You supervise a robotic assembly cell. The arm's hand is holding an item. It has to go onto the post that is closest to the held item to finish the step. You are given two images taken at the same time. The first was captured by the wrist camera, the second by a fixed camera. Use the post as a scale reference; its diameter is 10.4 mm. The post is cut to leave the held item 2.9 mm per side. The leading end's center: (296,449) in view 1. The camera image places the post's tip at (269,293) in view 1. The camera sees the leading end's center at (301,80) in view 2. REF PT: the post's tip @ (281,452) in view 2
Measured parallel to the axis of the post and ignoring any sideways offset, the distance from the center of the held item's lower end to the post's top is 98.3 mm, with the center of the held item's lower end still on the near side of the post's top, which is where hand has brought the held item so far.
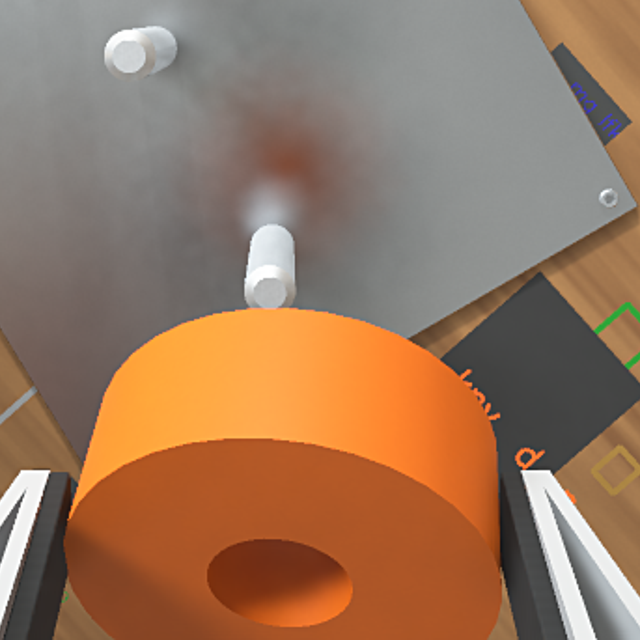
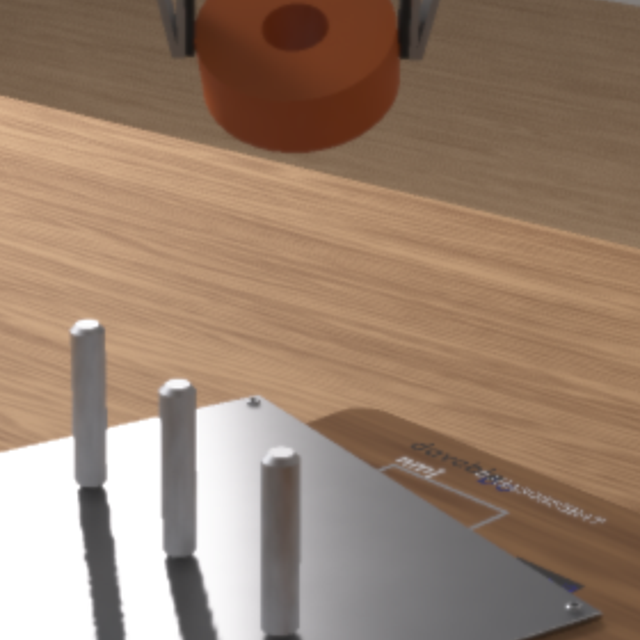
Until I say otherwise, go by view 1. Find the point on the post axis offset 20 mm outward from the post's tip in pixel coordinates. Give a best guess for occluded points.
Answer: (268,317)

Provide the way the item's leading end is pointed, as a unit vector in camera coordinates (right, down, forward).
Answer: [0.11, -0.57, 0.82]

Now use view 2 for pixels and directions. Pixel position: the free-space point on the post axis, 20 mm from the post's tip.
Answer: (281,380)

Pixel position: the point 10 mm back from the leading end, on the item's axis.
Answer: (298,51)

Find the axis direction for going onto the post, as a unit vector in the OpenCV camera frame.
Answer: [-0.03, 0.94, 0.33]

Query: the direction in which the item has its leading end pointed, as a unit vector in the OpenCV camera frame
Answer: [0.03, 0.63, 0.78]

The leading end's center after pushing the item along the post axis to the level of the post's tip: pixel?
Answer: (298,447)

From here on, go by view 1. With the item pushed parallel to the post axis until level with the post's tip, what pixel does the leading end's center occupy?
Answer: (291,279)

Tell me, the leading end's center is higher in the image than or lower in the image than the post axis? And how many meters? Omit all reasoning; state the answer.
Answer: 0.0029 m higher

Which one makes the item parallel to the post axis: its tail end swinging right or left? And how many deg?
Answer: 6° right

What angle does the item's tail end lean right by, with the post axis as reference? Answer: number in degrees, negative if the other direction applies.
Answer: -6

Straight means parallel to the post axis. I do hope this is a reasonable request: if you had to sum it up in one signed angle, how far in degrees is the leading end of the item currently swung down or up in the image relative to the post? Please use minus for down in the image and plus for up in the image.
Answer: +31°

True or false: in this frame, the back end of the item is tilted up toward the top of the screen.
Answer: False

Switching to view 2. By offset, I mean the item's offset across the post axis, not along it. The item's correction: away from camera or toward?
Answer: Toward the camera.
